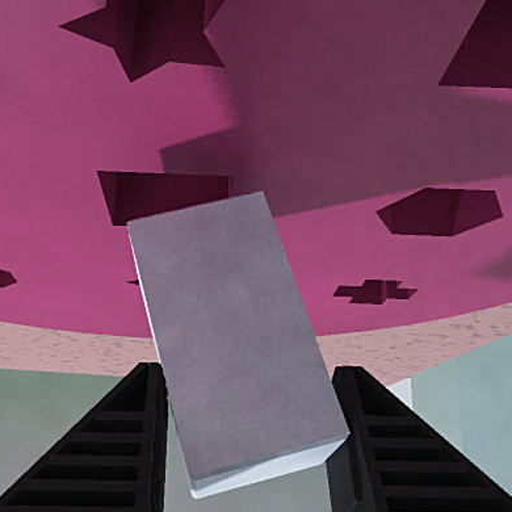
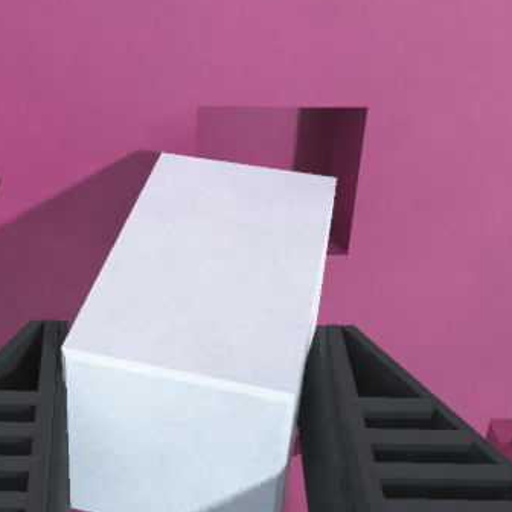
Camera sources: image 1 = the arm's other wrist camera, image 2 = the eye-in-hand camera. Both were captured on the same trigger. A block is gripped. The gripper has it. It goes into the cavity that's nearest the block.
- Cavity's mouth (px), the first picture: (167, 203)
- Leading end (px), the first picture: (195, 236)
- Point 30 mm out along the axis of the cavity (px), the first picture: (157, 351)
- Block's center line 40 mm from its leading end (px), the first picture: (257, 445)
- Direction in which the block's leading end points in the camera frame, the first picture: [-0.25, -0.87, 0.42]
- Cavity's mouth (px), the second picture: (275, 183)
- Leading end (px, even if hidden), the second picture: (242, 234)
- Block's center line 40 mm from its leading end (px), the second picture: (178, 431)
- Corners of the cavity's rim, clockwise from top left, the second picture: (197, 106), (367, 107), (347, 255), (189, 254)
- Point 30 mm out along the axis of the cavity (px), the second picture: (315, 290)
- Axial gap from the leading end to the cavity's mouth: 8.7 mm
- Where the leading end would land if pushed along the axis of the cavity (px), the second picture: (234, 207)
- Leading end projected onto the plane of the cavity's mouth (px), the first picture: (197, 195)

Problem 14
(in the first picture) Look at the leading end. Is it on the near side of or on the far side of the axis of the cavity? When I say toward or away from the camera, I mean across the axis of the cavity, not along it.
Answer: Near side

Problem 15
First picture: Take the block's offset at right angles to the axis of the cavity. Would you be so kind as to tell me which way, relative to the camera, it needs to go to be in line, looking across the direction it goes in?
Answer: Away from the camera

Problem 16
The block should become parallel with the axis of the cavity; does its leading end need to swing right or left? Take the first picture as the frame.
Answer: Right

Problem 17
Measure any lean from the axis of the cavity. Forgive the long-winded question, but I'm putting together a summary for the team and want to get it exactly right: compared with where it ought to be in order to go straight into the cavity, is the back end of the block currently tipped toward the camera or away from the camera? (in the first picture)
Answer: Toward

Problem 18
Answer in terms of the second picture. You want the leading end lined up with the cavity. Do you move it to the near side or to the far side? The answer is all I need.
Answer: Near side

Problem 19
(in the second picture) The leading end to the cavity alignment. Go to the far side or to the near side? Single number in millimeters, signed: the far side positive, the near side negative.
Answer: -1.8
